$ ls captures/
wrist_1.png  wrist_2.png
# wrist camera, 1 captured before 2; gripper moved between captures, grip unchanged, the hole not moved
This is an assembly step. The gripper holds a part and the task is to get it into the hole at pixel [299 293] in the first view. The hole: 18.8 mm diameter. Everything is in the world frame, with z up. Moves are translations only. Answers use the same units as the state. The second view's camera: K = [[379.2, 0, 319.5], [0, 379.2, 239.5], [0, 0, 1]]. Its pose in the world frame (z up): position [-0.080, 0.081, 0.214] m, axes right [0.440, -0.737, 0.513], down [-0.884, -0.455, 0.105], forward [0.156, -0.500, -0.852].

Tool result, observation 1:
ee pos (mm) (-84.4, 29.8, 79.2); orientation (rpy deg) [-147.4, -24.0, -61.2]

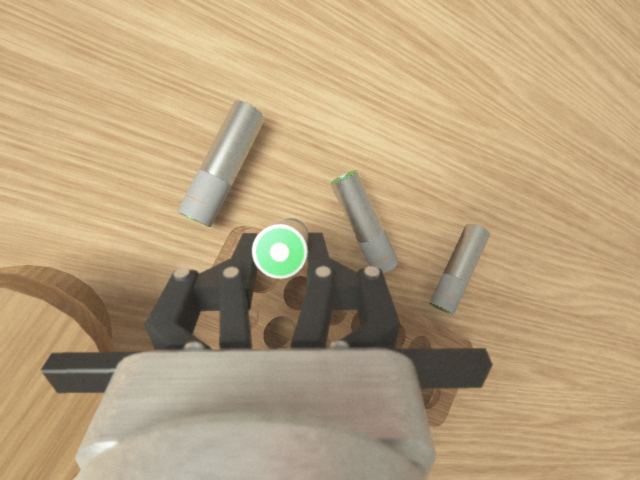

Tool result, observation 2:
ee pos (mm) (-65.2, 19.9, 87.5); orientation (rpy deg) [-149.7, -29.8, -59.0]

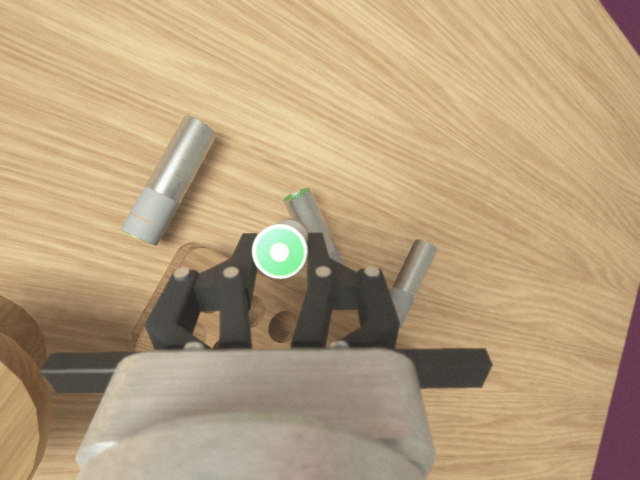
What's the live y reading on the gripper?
19.9 mm
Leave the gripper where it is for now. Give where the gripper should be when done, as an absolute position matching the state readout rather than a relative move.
(-65.2, 19.9, 87.5)
